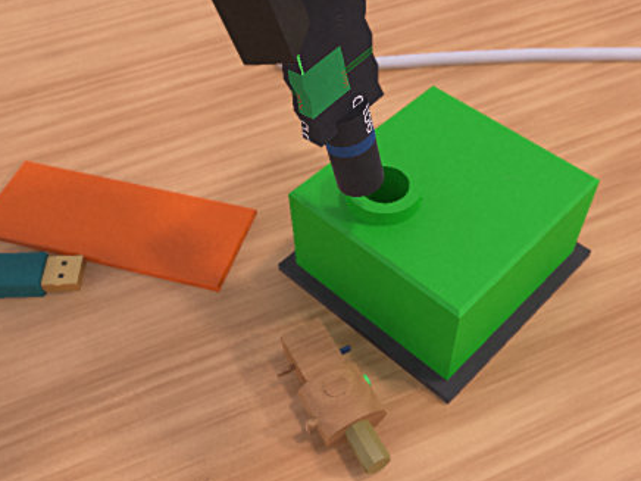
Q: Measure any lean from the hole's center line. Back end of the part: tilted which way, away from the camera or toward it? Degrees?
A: Away from the camera, 3°
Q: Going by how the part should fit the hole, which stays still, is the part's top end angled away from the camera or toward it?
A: The top end is angled 3 degrees away from the camera.
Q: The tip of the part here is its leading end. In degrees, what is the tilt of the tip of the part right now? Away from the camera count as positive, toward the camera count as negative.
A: -3°
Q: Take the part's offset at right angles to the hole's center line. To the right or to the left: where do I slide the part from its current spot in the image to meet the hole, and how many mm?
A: To the right, 6.6 mm
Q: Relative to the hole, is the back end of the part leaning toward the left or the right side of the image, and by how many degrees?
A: Toward the left side, 11 degrees
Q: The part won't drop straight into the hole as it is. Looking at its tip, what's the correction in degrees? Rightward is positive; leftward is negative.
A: -11°
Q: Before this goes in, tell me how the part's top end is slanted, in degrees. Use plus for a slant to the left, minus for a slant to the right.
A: +11°
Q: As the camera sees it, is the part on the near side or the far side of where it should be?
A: the near side
